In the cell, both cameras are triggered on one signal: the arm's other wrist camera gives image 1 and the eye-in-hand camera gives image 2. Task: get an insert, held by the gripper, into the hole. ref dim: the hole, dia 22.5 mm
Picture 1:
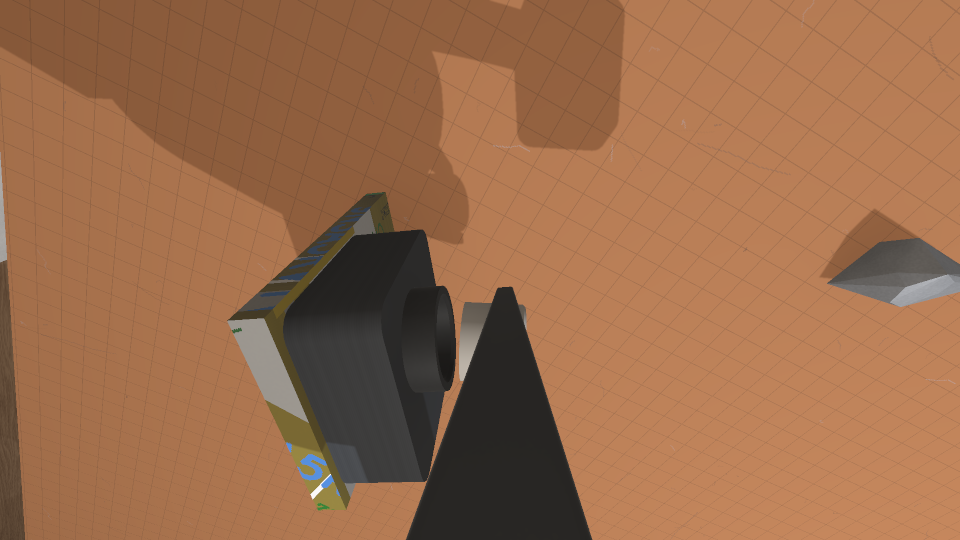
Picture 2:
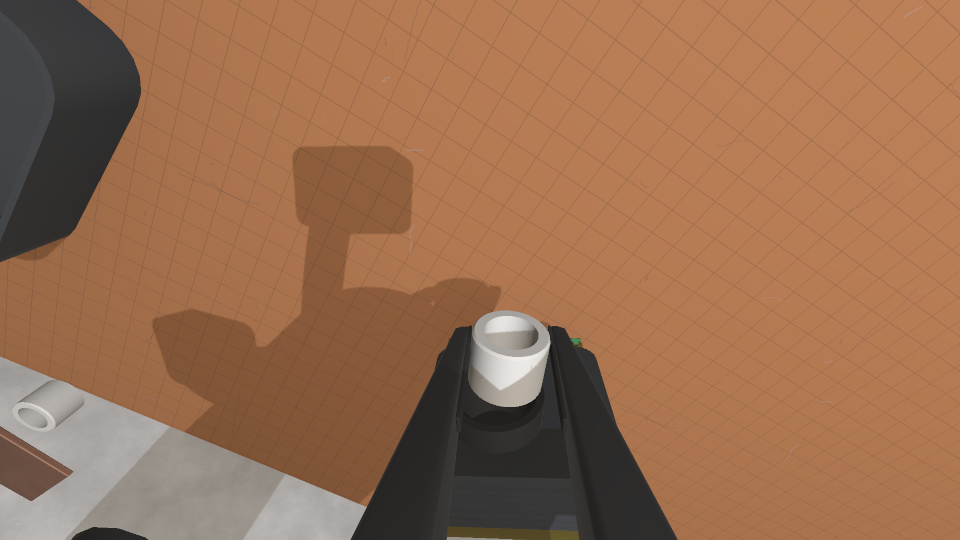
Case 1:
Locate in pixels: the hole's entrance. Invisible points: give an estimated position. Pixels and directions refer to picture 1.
[446, 337]

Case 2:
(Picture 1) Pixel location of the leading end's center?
[463, 340]

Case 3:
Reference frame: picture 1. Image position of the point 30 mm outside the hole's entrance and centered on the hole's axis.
[554, 330]

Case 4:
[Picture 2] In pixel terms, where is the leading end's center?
[504, 378]

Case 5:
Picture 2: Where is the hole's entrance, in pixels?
[495, 392]

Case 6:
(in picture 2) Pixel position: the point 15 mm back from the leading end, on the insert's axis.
[510, 338]

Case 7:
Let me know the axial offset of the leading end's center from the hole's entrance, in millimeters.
4 mm

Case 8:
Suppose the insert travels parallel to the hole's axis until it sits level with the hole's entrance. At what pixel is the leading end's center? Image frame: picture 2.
[504, 388]

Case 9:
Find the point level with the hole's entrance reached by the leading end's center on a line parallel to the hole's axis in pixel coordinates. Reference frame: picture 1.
[448, 341]

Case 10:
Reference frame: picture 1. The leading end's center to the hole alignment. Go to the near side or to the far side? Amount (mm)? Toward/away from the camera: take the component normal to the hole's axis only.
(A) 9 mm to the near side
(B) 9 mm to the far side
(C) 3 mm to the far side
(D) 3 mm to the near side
D

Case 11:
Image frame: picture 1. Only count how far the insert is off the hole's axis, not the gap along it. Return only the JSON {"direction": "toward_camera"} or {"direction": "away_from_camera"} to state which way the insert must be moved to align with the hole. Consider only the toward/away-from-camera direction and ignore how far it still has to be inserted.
{"direction": "toward_camera"}

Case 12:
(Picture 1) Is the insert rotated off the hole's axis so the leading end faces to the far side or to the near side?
Near side

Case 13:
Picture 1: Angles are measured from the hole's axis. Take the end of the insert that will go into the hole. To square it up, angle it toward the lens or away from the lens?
Away from the lens

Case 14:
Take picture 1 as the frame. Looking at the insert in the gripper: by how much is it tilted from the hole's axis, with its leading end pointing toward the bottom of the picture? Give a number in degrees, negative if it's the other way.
-6

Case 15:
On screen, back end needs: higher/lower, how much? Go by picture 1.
Higher, 6°

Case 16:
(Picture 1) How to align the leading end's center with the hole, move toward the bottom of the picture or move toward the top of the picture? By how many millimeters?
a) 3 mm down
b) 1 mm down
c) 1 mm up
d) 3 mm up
c

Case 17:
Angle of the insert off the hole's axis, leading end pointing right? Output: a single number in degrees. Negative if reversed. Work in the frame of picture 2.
-7

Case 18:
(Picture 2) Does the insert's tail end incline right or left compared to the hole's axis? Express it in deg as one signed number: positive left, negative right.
-7
